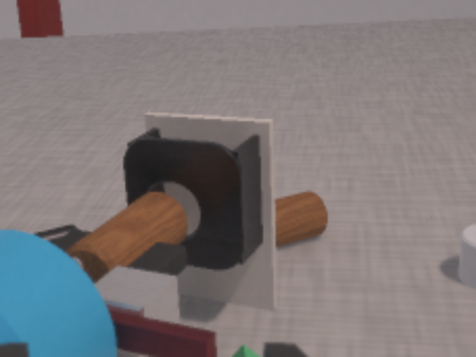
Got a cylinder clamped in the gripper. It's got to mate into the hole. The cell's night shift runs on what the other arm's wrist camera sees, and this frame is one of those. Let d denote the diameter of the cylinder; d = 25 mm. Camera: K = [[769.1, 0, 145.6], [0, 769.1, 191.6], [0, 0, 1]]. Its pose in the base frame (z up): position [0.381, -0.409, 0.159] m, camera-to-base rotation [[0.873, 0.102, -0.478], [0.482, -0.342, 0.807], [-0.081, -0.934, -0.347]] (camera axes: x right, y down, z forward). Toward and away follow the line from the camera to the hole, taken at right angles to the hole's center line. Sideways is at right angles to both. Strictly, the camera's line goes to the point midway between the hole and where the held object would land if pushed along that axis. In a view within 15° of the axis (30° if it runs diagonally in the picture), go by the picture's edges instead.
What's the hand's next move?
It's lined up and straight, so slide it straight in.
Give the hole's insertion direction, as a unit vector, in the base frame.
[0.00, 1.00, 0.00]
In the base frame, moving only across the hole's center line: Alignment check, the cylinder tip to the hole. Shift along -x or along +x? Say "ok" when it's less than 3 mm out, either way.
ok
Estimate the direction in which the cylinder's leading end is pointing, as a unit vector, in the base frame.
[0.00, 1.00, 0.00]
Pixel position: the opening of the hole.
(172, 211)
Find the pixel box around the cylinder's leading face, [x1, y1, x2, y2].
[141, 194, 185, 241]
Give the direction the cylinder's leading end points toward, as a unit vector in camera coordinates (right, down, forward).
[0.48, -0.34, 0.81]
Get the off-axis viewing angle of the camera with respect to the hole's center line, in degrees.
36°
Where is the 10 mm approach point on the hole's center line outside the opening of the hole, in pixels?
(161, 220)
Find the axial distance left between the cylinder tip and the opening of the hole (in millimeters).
8.3 mm
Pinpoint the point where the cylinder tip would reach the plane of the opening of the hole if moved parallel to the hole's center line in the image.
(172, 211)
